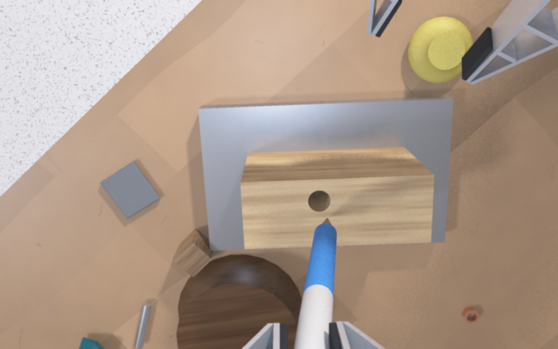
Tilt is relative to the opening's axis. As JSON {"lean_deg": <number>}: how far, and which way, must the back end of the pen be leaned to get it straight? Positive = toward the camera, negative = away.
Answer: {"lean_deg": -3}

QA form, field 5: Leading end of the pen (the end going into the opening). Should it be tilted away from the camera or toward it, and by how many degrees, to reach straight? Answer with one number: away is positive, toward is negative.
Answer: -3°

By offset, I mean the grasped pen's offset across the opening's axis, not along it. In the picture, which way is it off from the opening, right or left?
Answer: right

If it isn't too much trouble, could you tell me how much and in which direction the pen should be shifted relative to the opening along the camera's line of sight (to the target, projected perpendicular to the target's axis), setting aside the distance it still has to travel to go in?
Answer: 8.8 mm toward the camera

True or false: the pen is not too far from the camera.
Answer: False

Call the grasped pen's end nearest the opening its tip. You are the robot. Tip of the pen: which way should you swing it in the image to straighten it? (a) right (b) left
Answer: b

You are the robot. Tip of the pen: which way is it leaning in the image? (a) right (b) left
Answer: a
